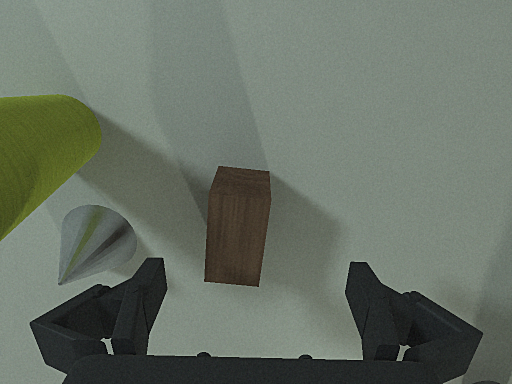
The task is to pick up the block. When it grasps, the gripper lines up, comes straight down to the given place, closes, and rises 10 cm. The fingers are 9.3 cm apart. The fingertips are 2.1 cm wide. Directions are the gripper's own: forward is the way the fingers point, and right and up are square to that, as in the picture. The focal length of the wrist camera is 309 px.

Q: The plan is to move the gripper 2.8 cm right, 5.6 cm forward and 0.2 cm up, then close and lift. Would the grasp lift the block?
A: No.

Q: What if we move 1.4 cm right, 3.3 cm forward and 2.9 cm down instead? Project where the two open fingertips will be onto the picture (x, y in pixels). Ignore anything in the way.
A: (205, 276) and (349, 279)
